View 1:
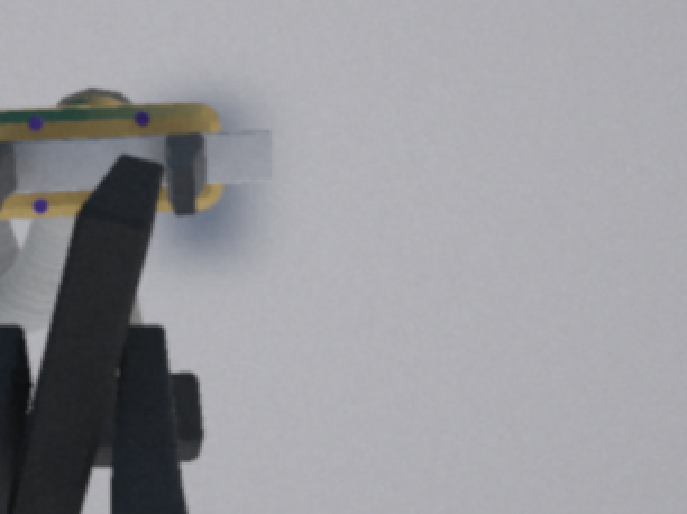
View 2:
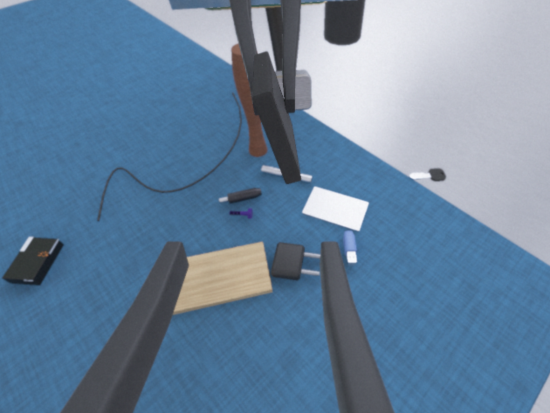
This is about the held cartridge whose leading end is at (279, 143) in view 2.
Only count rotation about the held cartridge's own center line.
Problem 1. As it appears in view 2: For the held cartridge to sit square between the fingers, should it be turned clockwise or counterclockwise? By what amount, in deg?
Clockwise, 14.2°

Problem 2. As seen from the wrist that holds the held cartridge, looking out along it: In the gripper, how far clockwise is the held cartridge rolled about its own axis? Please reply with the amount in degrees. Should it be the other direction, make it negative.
14.2

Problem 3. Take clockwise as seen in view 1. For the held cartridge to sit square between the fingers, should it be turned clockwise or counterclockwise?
Counterclockwise
